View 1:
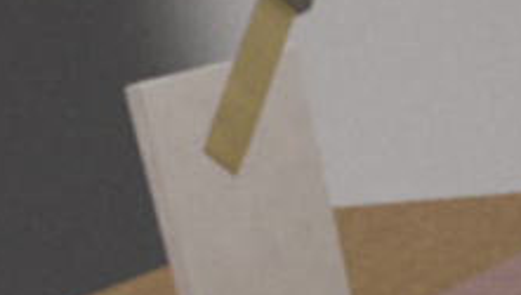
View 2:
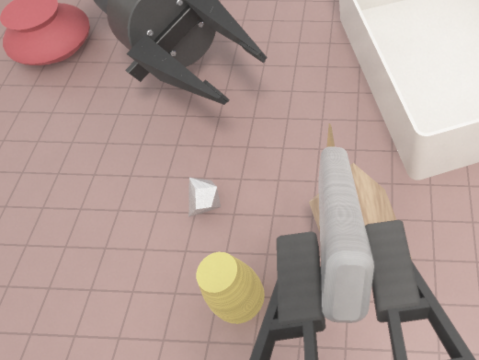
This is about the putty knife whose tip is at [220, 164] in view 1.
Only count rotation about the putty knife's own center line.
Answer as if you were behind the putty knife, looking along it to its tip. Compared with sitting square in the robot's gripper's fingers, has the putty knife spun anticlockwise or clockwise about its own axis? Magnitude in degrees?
clockwise, 12°
